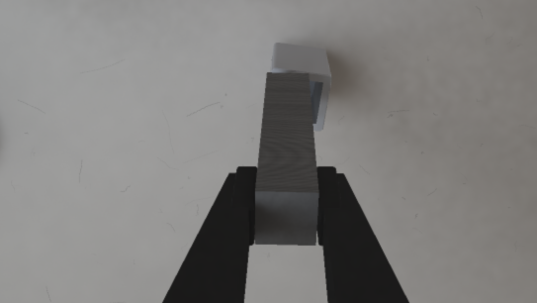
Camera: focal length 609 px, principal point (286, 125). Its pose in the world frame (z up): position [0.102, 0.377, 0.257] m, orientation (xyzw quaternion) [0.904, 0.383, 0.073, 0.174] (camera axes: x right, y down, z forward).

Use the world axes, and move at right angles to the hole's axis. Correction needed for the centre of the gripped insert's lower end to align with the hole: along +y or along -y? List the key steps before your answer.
Move right ≈ 3.8 mm, along [0.68, 0.73, 0.00]
Move farther from the camera ≈ 7.2 mm, along [0.73, -0.68, 0.00]
y: 3.8 × 0.73 + 7.2 × -0.68 = -2.1 mm
=> -y

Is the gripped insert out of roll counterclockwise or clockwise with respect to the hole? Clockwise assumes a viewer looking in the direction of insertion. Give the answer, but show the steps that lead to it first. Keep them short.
Across its leading end, its midline runs from (266, 91) to (307, 93)
Matched to the hole, that would run from (266, 89) to (307, 95)
So it's rolled about 7° counterclockwise
=> Counterclockwise

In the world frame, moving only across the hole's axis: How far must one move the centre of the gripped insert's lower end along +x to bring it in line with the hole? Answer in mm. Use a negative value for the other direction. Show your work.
Move right ≈ 3.8 mm, along [0.68, 0.73, 0.00]
Move farther from the camera ≈ 7.2 mm, along [0.73, -0.68, 0.00]
x: 3.8 × 0.68 + 7.2 × 0.73 = 7.8 mm
=> 7.8

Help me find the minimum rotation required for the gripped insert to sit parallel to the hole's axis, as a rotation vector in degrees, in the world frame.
[-2, -2, 0]

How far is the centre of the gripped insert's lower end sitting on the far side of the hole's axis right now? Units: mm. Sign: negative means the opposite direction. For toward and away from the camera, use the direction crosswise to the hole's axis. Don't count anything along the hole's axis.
-7.2

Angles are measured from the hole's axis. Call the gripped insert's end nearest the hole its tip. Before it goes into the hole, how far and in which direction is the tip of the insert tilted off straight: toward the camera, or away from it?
3° toward the camera

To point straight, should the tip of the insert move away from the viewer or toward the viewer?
away

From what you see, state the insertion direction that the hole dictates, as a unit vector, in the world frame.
[0.00, 0.00, -1.00]

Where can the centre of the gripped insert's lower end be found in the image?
(287, 92)

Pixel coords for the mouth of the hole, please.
(297, 100)

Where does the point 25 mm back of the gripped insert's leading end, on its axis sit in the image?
(287, 121)

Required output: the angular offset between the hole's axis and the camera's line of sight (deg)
19

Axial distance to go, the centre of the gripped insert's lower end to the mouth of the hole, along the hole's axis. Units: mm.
11.6 mm

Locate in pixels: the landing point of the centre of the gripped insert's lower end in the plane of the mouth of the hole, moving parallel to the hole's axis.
(287, 82)

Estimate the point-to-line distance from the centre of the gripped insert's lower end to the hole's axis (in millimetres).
8.2
